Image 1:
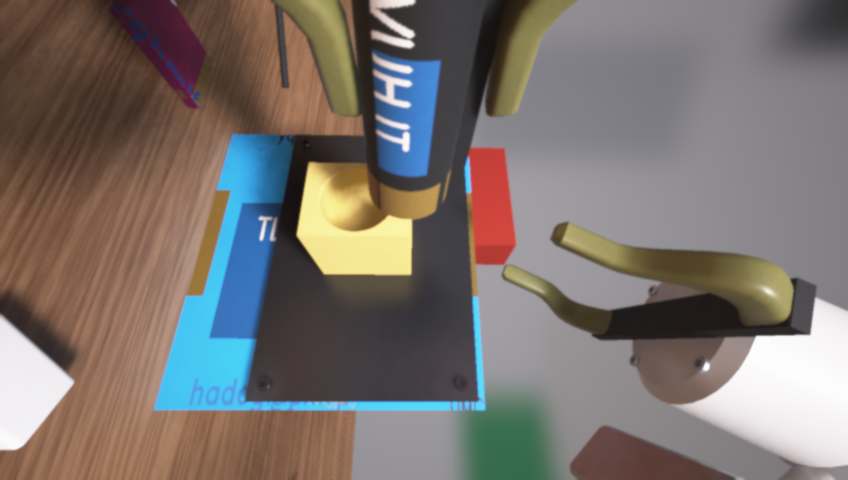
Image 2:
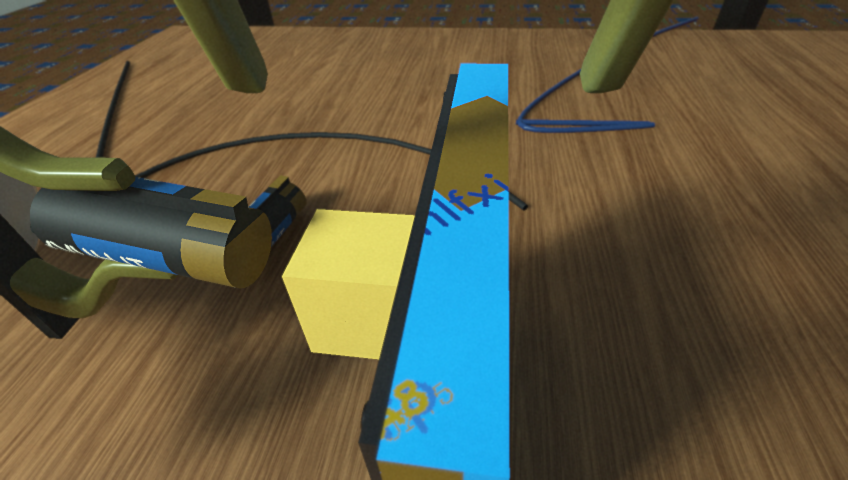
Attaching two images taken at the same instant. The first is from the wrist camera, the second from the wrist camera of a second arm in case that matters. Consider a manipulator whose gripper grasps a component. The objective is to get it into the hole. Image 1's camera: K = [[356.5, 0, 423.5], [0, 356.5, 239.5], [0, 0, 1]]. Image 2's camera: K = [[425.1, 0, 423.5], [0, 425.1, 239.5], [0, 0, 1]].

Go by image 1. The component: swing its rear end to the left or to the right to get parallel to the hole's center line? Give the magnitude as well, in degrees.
4° left
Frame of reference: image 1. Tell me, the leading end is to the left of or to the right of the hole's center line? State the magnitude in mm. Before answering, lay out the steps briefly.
Leading end at (407, 187), hole at (356, 197)
Gap along the axis ≈ 12.3 mm
Pushed straight in, it lands at (408, 210)
Its miss has a component of 49.1 px to the right
Scale that way ≈ 3.32 px/mm
Offset = 49.1 / 3.32 = 14.8 mm
Answer: 14.8 mm right
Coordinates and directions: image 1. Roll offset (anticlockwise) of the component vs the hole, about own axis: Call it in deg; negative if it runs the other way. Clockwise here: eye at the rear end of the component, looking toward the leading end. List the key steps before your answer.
Across its leading end, its midline runs from (362, 191) to (451, 183)
Matched to the hole, that would run from (362, 185) to (452, 189)
So it's rolled about 9° anticlockwise
Answer: 9
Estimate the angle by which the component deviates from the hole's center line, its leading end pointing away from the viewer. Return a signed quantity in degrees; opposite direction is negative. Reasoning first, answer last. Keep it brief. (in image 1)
If it were straight, the component would be seen about 33° from end-on
It's seen about 39° from end-on
Its rear end leans 39 - 33 = 6° away from the viewer, so its leading end points toward the viewer
Answer: -6
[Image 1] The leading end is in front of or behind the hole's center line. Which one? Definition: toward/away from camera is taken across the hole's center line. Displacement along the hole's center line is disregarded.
in front
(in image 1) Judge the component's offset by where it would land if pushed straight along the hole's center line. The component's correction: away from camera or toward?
Away from the camera.
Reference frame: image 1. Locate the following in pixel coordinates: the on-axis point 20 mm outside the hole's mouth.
(344, 156)
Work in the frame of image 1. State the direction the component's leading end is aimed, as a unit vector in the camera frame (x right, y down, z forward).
[-0.07, 0.51, 0.86]
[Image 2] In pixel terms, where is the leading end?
(249, 248)
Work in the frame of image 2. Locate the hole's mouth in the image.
(314, 281)
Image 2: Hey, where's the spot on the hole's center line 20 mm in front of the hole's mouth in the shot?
(248, 276)
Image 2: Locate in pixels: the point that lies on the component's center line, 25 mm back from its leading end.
(165, 231)
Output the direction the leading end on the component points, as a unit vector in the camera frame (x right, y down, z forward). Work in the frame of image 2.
[0.97, 0.18, -0.16]
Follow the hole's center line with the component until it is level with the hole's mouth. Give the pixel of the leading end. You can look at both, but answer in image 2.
(295, 252)
